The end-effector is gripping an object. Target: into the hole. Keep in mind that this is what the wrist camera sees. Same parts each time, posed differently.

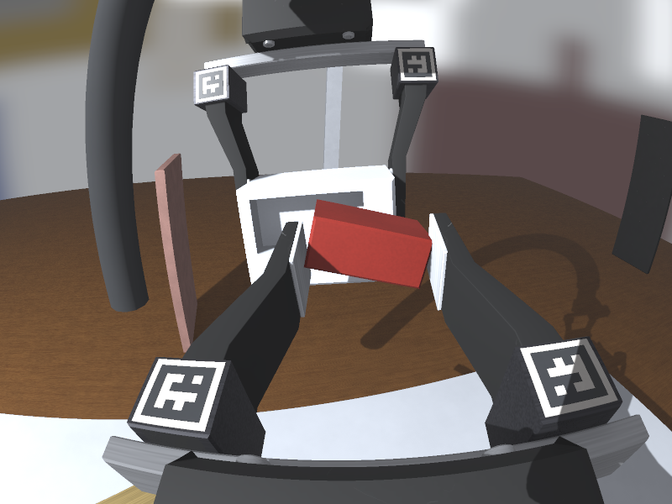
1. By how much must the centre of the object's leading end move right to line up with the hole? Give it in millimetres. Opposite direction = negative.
-20
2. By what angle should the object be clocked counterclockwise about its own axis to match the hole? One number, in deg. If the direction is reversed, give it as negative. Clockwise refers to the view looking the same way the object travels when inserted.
17
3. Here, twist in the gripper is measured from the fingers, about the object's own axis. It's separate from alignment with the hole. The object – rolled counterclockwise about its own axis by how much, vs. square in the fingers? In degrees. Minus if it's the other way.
-17
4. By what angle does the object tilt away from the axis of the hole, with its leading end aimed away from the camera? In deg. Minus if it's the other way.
1
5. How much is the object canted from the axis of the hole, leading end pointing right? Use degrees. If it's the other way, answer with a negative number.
-3
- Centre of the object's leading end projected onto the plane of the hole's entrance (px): (362, 228)
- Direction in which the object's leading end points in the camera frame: [-0.01, -0.34, 0.94]

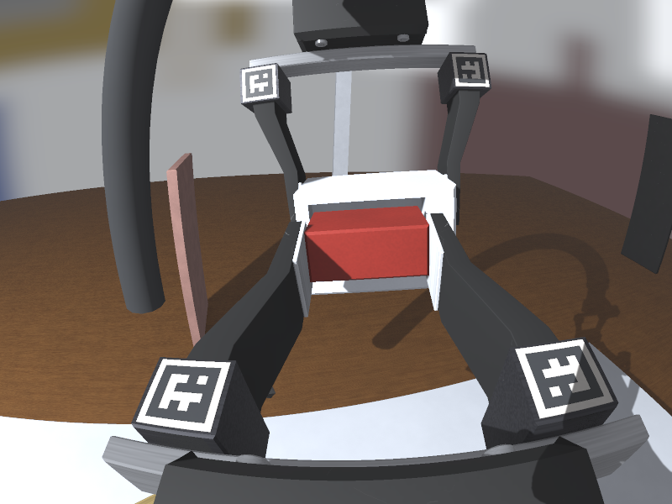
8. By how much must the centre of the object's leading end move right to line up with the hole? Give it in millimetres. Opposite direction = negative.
1
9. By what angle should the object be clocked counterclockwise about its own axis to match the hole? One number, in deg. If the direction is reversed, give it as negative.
0
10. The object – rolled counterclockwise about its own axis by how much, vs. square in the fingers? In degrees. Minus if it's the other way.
0
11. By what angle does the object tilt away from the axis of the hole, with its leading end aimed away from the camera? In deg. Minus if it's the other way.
0
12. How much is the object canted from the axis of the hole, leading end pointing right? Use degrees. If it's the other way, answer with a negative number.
0
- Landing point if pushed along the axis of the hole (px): (367, 229)
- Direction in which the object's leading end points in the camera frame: [0.07, -0.35, 0.93]
